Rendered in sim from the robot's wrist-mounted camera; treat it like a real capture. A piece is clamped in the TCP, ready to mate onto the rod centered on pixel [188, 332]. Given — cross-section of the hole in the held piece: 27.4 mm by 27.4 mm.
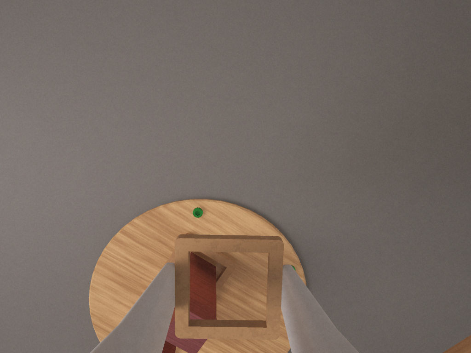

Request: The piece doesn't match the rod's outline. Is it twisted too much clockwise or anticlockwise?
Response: anticlockwise

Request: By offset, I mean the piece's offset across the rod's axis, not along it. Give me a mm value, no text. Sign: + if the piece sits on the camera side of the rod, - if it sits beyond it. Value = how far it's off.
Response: 38.0

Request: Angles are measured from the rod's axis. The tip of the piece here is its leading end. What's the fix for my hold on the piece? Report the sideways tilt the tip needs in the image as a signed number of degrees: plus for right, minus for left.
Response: -2.9°

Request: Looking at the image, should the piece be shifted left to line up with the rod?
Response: Yes

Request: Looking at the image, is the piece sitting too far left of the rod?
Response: No

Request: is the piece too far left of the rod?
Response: no

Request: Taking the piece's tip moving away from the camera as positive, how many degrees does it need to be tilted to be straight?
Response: -2.5°

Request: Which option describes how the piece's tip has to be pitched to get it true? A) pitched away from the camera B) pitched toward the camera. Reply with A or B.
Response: B
